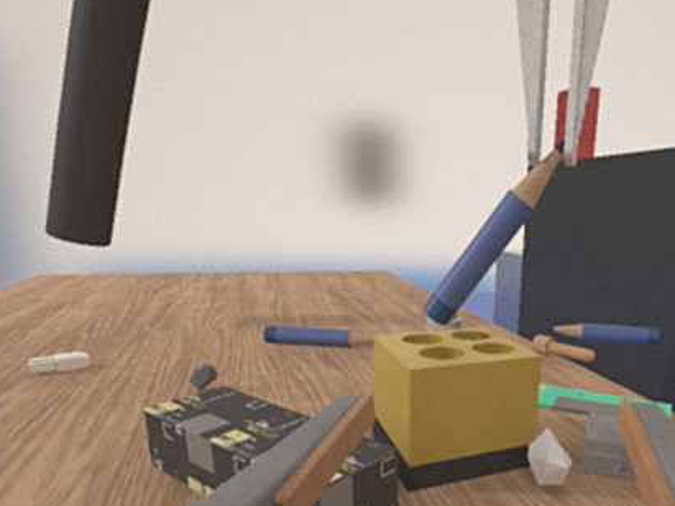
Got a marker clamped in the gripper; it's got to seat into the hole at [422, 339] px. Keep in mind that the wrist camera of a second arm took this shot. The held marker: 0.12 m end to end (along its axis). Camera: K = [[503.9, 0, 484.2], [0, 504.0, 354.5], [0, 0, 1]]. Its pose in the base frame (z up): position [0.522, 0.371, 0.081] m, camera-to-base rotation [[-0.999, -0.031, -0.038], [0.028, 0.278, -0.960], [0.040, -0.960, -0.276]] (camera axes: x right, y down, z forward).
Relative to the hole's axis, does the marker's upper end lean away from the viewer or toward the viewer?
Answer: Toward

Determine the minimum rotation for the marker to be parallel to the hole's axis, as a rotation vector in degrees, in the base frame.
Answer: [7, 34, 0]

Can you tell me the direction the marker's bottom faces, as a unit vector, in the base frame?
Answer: [0.56, -0.12, -0.82]

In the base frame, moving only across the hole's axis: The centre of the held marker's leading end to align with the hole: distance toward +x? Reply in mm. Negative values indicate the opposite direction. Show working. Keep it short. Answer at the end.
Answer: Move to the right ≈ -6.5 mm, along [-1.00, -0.08, 0.00]
Move away from the viewer ≈ -15.5 mm, along [0.08, -1.00, 0.00]
x: -6.5 × -1.0 + -15.5 × 0.08 = 5.3 mm
Answer: 5.3

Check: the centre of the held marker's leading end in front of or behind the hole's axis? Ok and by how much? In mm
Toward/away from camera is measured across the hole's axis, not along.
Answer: Unclear from this view: probably between 4.0 mm behind and 19.0 mm behind. A closer look or another angle would help.

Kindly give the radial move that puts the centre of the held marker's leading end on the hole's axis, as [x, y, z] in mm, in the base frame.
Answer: [5.3, 15.9, 0.0]

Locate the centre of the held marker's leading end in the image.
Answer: [434, 316]

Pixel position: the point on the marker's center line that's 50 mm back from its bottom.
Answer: [486, 247]

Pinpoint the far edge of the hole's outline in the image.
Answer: [423, 334]

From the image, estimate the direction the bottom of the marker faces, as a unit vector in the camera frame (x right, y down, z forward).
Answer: [-0.60, 0.73, 0.32]

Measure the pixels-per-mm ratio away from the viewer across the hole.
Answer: 0.5

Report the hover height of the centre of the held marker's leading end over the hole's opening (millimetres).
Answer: 9.5 mm

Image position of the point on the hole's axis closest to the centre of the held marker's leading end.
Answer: [422, 322]

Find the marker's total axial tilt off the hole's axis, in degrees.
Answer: 35°
